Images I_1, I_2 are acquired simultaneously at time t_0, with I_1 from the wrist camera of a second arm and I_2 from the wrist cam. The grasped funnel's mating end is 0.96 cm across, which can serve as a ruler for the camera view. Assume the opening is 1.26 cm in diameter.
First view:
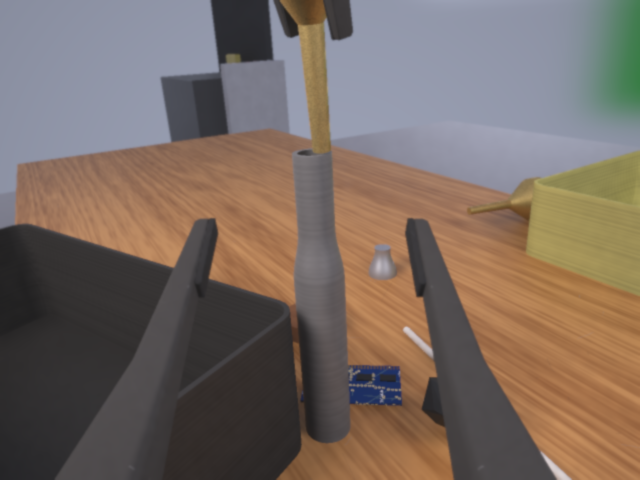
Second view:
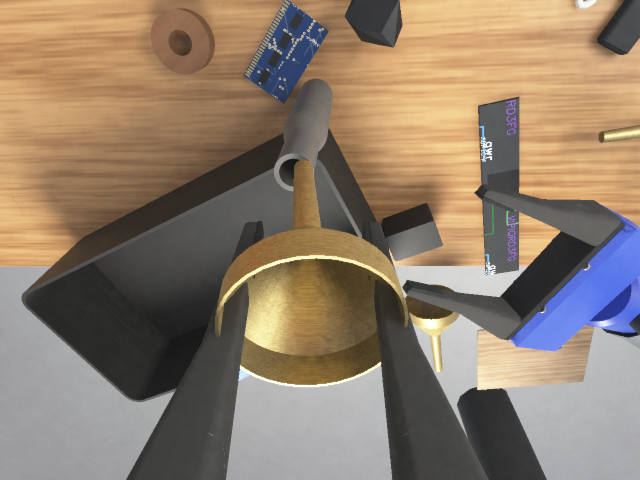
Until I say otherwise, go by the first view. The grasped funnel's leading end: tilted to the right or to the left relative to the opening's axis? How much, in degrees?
right, 2.0°
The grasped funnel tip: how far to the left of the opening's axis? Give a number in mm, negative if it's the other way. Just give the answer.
-4
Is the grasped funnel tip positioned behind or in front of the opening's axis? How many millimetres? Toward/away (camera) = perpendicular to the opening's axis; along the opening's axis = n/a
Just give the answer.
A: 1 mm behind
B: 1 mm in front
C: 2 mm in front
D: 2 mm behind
C
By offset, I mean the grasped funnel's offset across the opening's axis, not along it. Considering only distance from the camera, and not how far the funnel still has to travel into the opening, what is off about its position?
It is too close to the camera
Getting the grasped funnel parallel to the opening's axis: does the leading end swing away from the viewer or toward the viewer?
toward
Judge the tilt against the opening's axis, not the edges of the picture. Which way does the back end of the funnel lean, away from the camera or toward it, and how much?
Toward the camera, 8.3 degrees.
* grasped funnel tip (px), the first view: (321, 150)
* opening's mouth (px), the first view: (311, 152)
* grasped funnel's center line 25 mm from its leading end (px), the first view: (316, 89)
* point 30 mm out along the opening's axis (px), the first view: (307, 77)
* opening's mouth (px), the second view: (293, 173)
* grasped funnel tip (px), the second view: (303, 168)
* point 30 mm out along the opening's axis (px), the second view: (284, 204)
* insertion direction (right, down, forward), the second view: [0.05, -0.52, 0.85]
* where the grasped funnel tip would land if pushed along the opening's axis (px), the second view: (303, 167)
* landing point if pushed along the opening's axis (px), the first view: (322, 153)
